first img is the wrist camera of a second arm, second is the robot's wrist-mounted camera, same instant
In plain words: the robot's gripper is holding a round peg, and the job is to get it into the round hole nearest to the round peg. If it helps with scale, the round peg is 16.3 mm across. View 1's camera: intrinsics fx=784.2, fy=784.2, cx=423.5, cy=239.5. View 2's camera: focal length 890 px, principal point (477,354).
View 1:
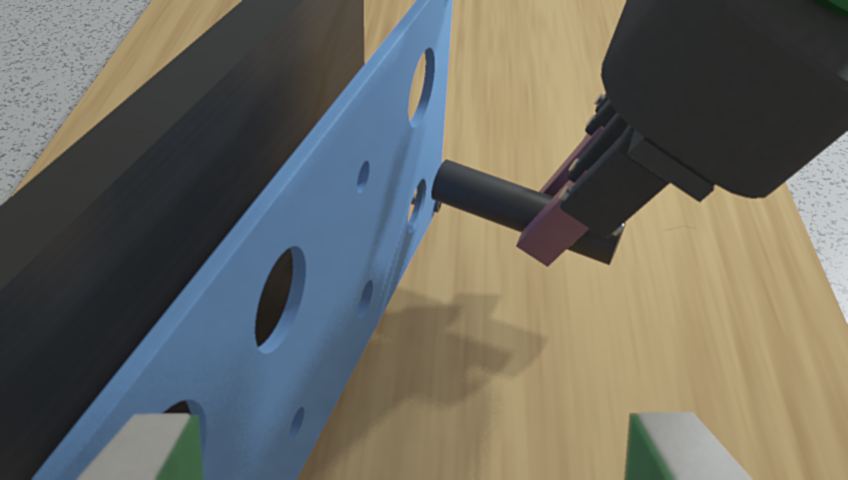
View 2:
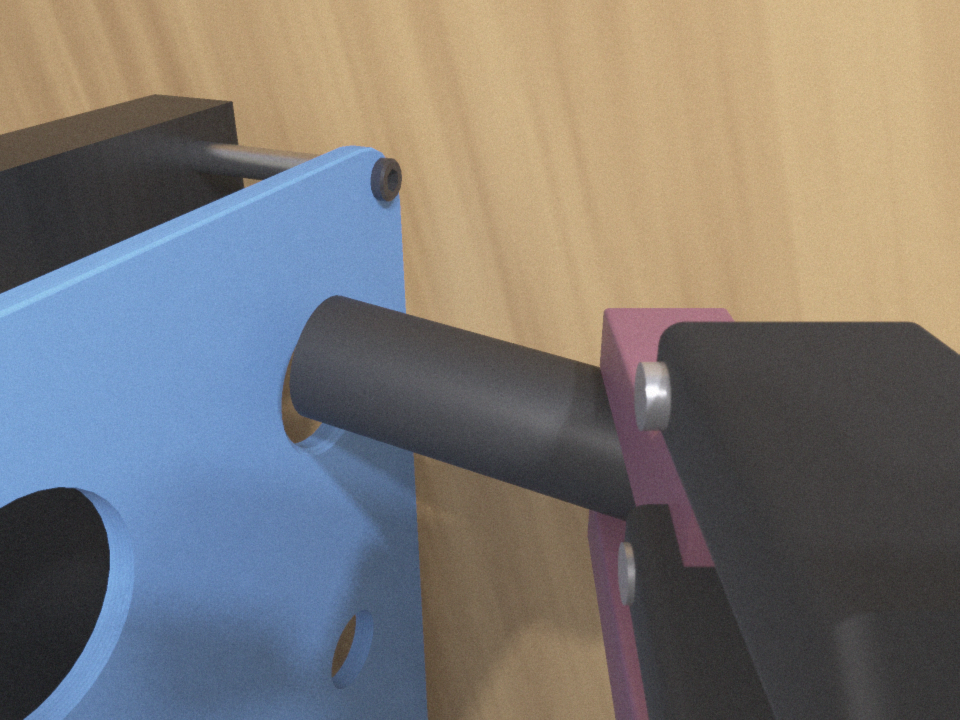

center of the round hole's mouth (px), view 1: (417,206)
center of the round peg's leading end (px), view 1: (440,179)
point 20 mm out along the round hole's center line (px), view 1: (467,218)
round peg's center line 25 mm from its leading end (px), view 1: (501,201)
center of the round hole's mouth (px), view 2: (326,383)
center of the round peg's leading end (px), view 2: (324,356)
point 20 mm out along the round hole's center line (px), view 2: (451,412)
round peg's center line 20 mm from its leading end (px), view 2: (466,399)
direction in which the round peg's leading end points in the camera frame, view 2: [-0.92, -0.26, 0.29]
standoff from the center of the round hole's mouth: 5.7 mm
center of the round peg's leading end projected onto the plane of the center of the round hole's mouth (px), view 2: (287,348)
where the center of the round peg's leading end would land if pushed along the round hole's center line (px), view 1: (425,176)
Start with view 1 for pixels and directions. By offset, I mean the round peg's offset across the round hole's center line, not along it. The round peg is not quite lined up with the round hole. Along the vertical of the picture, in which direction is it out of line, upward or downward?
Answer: Upward
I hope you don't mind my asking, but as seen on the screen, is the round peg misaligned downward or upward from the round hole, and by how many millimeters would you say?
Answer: Upward, 11.8 mm
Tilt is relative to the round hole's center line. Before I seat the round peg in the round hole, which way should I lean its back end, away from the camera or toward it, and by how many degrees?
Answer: Away from the camera, by 3.3 degrees.
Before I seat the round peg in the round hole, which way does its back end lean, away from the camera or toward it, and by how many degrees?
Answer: Toward the camera, by 3.3 degrees.
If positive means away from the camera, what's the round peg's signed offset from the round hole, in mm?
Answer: +2.1 mm
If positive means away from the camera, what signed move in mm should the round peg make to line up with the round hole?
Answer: -2.1 mm
